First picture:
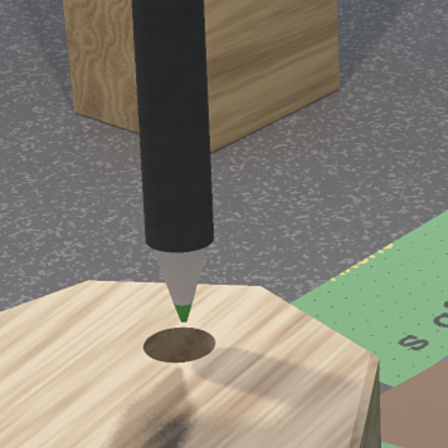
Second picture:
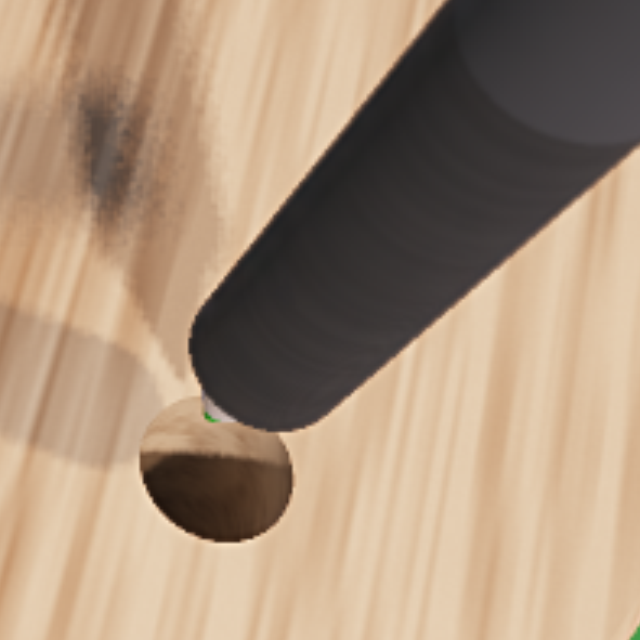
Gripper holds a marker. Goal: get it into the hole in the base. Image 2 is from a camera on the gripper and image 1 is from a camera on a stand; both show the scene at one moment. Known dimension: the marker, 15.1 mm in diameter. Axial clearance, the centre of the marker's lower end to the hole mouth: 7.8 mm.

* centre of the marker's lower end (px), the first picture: (183, 321)
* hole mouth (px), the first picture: (179, 344)
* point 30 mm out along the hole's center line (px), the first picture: (170, 226)
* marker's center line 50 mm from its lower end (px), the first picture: (173, 107)
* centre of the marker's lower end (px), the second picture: (210, 415)
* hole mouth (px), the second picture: (216, 467)
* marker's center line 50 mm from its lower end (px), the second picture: (386, 231)
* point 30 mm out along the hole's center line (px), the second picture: (304, 357)
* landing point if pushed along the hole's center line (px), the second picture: (191, 441)
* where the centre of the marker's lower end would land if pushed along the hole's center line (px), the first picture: (186, 351)
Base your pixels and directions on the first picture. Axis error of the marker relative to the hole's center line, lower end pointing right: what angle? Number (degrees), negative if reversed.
-1.3
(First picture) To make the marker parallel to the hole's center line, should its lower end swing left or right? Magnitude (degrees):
right, 1.3°
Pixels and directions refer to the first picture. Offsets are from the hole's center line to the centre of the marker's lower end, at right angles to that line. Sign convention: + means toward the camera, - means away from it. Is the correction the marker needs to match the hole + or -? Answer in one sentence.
The correction is -.
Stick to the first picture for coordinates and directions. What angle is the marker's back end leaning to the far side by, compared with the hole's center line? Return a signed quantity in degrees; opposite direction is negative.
+4.4
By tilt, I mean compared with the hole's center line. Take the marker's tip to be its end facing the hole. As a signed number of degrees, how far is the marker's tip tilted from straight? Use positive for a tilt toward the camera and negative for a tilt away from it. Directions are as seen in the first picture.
+4.4°
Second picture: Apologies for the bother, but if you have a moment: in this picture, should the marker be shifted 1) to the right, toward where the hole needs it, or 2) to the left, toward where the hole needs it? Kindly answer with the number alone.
1
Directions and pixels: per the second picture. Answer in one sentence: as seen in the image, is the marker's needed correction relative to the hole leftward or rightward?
Its needed correction is rightward.
